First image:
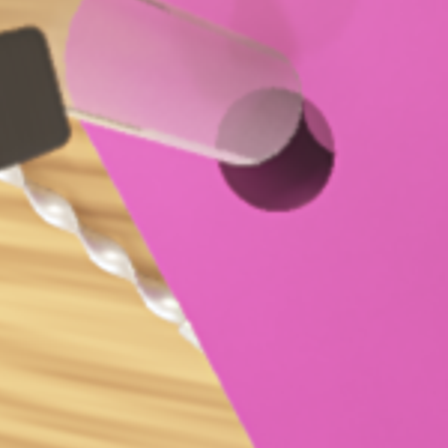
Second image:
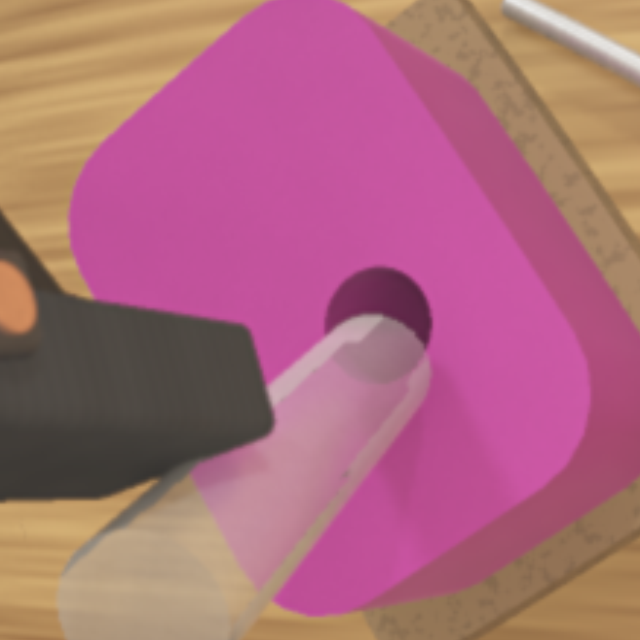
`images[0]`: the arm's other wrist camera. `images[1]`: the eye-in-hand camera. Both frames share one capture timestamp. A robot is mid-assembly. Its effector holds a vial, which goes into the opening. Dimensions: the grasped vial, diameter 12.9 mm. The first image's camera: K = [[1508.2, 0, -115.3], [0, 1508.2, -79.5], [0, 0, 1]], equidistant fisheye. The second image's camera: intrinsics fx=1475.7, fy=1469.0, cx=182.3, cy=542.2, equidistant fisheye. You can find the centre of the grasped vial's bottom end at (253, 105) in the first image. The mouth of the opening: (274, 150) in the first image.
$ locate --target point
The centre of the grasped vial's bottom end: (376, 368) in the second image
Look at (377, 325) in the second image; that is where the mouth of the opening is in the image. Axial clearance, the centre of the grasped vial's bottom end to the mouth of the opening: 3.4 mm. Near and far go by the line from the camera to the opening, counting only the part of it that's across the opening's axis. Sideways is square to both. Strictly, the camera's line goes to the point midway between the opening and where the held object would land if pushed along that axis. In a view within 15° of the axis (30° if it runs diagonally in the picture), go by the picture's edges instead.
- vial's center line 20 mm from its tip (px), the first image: (152, 69)
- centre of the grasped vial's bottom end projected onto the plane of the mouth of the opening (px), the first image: (263, 100)
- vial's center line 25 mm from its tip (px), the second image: (319, 429)
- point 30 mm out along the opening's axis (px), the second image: (246, 298)
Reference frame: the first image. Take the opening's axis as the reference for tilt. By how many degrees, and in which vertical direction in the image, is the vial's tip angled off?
21° down
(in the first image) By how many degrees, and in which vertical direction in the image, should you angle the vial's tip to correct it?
21° up
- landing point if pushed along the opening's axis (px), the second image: (389, 370)
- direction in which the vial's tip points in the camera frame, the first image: [0.67, 0.27, 0.69]
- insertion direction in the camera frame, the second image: [0.54, -0.04, 0.84]
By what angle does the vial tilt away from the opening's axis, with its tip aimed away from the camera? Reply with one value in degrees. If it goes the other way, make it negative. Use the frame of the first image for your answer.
-1
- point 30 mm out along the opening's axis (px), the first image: (169, 209)
